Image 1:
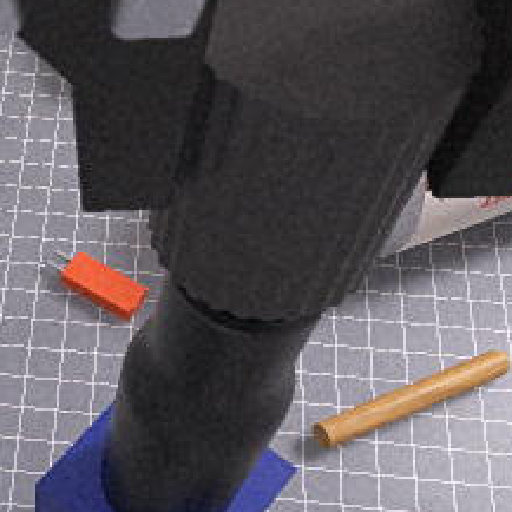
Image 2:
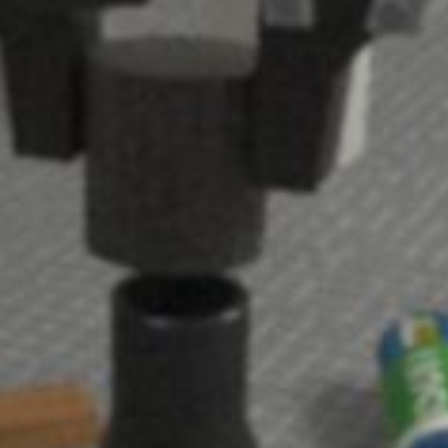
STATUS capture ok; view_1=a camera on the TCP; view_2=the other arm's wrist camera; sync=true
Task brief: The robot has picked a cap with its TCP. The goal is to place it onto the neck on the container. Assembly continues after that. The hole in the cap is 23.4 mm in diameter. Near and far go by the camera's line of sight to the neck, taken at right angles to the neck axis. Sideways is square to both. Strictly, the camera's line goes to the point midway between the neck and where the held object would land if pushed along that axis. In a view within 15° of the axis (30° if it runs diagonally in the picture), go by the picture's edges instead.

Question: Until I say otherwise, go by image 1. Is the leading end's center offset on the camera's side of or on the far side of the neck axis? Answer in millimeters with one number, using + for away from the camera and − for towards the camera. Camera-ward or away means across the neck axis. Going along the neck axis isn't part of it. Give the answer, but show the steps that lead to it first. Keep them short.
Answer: Image 1: leading end at [260, 230], neck at [252, 264]
Image 2: leading end at [173, 245], neck at [180, 292]
Let g be the gap along the axis, d the offset away from image 1's camera, and s the offset to the right in image 1
s ≈ -0.7 mm
In image 1 it looks 4.3 mm out along the axis: 0.6 g + 0.8 d = 4.3
In image 2 it looks 7.5 mm out along the axis: 0.91 g + 0.31 d - 0.29 s = 7.5
Solving: g = 8.3 mm, d = -0.9 mm
Final answer: -0.9
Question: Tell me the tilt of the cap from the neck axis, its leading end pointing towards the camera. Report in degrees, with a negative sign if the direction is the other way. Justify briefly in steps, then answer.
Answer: Leading end at [260, 230]
30 mm back along its center line: [330, 21]
If it were straight, that would be at [336, 39]
The difference has a component of 16.9 px away from the camera
At about 7.49 px/mm, that's 16.9 / 7.49 = 2.3 mm
Its tail end leans asin(2.3 / 30) = 4° that way, so its leading end points towards the camera
Final answer: +4
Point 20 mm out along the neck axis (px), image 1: [293, 165]
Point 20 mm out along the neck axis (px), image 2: [181, 175]
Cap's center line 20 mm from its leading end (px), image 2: [178, 121]
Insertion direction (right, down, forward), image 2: [-0.01, 0.87, 0.49]
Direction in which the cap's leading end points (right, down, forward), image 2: [-0.03, 0.91, 0.42]
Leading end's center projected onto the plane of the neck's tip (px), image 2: [173, 293]
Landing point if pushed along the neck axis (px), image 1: [245, 268]
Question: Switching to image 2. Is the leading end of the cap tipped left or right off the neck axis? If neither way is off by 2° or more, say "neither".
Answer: neither
